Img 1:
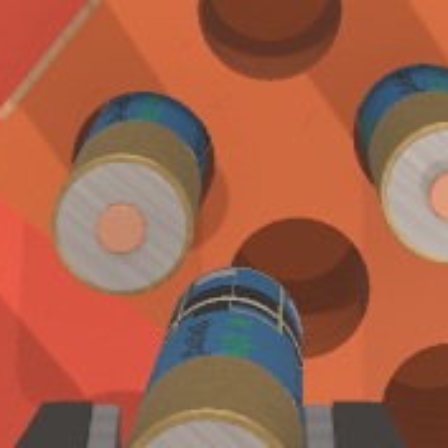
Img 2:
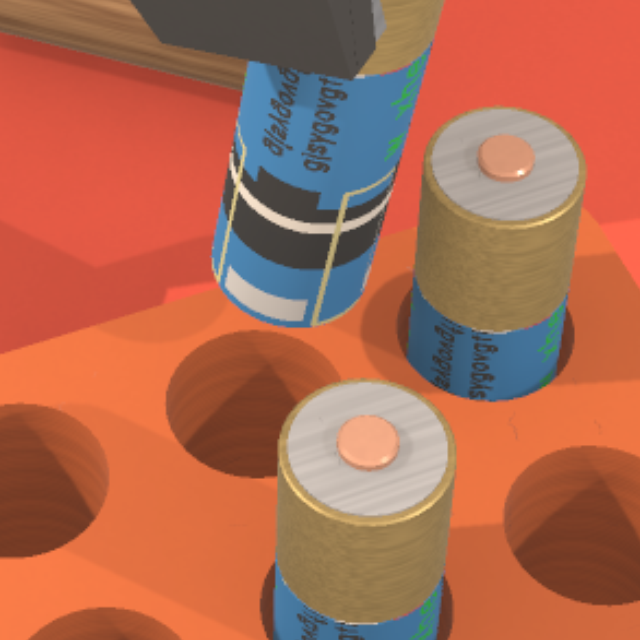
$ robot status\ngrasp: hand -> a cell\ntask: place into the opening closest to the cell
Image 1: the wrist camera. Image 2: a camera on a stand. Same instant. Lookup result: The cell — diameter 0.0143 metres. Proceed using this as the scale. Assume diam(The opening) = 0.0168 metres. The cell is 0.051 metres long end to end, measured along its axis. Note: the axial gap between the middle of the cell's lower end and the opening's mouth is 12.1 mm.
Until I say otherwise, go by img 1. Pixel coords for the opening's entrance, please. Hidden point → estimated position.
(298, 288)

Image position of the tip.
(235, 333)

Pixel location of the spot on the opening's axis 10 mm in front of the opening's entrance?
(300, 321)

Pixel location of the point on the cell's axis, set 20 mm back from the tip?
(226, 388)

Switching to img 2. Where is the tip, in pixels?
(289, 265)

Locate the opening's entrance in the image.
(256, 402)

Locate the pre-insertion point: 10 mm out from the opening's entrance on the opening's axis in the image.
(257, 336)

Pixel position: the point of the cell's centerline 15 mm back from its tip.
(313, 162)

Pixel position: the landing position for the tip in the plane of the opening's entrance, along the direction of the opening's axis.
(286, 346)

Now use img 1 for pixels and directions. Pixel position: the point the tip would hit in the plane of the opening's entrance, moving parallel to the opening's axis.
(238, 293)

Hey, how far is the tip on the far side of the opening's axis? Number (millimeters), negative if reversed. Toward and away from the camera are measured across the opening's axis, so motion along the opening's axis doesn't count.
1

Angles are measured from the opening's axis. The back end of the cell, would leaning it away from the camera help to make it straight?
Yes

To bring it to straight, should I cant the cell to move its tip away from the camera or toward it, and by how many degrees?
Tip toward the camera, 7.3°

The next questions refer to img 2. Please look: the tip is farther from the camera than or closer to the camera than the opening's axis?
farther
